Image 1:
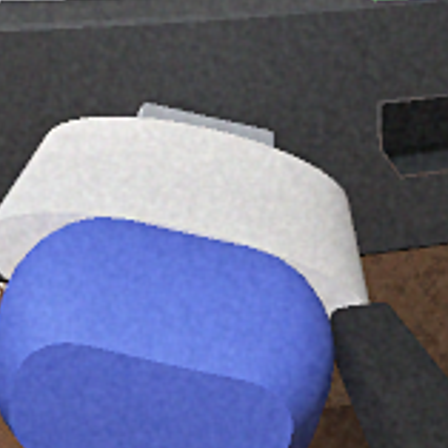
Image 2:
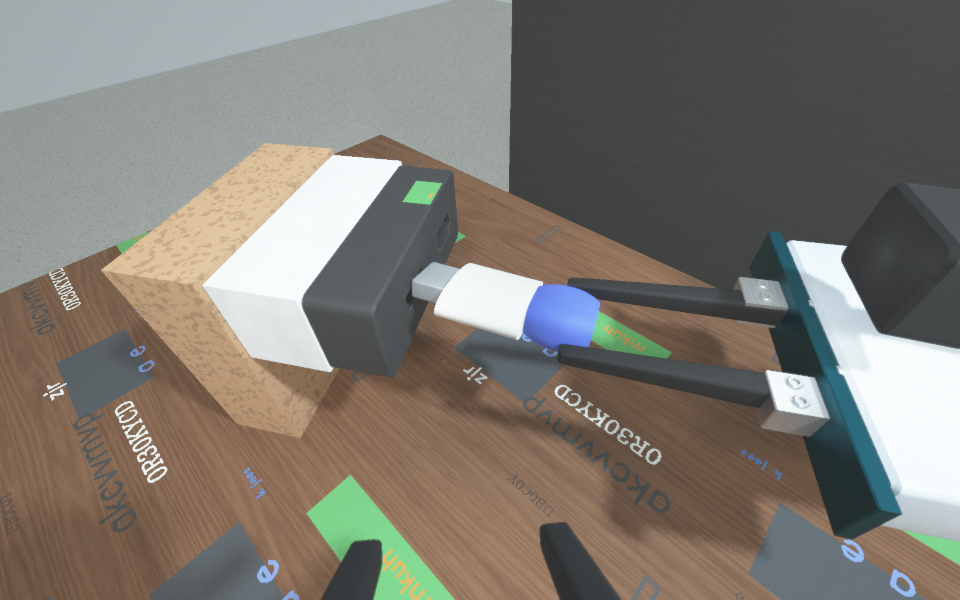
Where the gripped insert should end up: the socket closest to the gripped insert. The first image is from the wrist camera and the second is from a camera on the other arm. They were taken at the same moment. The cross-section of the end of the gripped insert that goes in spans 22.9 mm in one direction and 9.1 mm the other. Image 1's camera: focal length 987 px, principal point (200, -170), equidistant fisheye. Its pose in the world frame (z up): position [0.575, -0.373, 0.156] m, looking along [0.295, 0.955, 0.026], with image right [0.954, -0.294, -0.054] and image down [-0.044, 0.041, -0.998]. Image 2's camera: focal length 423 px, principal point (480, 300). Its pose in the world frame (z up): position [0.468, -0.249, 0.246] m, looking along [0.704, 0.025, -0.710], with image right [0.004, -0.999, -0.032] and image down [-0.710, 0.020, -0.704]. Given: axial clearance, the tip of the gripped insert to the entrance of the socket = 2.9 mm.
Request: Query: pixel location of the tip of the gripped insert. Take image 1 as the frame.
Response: (203, 140)

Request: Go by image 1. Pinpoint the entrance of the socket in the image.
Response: (183, 158)

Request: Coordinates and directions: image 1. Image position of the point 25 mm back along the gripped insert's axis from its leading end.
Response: (193, 195)

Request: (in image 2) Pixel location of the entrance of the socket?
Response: (415, 288)

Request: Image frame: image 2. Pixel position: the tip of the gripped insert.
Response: (422, 278)

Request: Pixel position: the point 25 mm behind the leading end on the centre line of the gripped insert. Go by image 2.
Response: (470, 291)

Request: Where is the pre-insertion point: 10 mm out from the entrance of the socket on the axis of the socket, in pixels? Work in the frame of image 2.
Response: (435, 291)

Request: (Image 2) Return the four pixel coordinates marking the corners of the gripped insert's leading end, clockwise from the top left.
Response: (412, 280), (432, 261), (431, 276), (411, 295)

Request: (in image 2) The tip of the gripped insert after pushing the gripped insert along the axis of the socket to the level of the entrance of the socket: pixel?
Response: (417, 277)

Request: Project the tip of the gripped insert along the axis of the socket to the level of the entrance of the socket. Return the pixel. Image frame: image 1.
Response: (202, 135)

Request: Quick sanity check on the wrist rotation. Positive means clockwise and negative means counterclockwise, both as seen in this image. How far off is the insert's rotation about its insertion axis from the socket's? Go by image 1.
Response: 15.7°

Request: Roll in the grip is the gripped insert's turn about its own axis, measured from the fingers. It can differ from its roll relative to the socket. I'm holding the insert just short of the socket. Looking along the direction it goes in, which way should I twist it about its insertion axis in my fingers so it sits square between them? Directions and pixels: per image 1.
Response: Counterclockwise

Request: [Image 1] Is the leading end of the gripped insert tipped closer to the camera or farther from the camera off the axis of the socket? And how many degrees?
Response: 1.3° closer

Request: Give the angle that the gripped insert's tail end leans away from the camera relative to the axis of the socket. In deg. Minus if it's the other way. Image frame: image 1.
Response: +1.3

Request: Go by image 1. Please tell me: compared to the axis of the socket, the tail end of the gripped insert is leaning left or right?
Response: left

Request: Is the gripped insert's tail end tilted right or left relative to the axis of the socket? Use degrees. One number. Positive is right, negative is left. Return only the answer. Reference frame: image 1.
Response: -8.0

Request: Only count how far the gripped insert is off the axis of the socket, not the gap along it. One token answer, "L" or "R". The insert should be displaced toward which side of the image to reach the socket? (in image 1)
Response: L

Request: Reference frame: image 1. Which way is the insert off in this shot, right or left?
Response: It's off to the right.

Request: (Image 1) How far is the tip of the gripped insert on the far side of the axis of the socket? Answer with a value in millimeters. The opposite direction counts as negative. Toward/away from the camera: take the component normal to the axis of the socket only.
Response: -3.5

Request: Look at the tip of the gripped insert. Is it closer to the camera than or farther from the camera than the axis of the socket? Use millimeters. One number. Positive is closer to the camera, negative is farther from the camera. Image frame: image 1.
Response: +3.5

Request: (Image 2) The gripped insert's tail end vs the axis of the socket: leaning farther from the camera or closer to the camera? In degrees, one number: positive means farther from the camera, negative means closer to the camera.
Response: -3.7

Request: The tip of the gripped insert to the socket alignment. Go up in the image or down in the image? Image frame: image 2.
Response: down

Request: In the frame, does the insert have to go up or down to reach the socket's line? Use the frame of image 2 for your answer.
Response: It has to go down in the frame.
